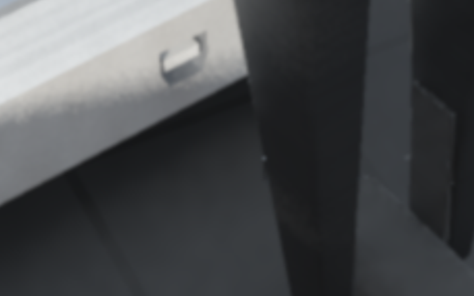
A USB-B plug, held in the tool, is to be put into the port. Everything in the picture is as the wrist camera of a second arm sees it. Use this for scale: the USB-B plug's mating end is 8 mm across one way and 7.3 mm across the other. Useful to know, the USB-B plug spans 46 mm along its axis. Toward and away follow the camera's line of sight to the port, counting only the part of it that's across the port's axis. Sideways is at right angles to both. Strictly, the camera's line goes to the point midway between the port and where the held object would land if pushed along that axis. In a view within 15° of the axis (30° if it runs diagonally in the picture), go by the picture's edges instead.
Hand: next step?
It's lined up and straight, so guide it straight in.
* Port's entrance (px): [184, 60]
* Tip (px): [284, 162]
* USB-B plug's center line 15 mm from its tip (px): [349, 226]
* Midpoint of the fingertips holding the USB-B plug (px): [382, 288]
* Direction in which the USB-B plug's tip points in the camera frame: [-0.57, -0.52, 0.63]
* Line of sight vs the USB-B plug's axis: 56°
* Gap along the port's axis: 25.9 mm
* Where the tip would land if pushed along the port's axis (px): [183, 62]
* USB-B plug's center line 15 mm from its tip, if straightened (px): [349, 226]
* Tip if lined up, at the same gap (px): [285, 160]
